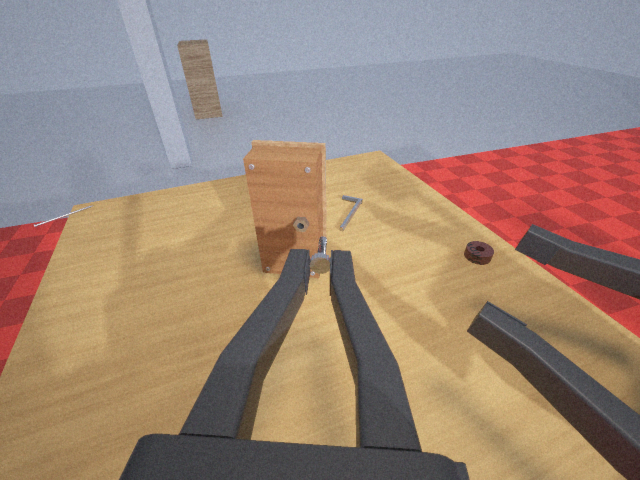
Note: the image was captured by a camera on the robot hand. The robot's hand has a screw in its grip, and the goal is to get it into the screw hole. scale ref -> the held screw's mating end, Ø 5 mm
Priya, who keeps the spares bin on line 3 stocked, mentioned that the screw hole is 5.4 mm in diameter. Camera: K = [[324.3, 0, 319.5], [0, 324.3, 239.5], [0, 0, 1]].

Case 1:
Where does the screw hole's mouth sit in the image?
[300, 226]
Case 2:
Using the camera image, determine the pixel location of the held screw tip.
[323, 239]
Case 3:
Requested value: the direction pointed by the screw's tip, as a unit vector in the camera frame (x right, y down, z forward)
[0.07, -0.57, 0.82]
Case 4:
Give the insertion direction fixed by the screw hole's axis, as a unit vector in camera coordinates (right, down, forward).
[0.17, -0.60, 0.78]
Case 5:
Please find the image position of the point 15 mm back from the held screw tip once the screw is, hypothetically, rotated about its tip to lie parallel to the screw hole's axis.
[318, 255]
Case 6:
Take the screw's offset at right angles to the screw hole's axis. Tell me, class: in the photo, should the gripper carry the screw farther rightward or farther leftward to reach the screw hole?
It should carry it farther leftward.
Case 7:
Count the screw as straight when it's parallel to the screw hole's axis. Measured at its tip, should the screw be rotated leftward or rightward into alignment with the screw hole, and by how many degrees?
Rightward, 5°
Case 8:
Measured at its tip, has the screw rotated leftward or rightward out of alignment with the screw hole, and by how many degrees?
Leftward, 5°
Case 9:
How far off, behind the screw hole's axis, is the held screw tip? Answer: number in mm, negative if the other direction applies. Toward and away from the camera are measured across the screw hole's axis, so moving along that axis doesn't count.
-25.8
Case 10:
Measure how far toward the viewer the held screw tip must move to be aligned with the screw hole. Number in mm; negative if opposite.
-25.8
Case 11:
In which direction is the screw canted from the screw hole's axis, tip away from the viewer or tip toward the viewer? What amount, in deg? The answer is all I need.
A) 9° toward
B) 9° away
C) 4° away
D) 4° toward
C
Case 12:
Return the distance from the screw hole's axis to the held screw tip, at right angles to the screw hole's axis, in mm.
31.0 mm
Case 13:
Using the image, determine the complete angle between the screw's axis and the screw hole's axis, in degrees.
6°
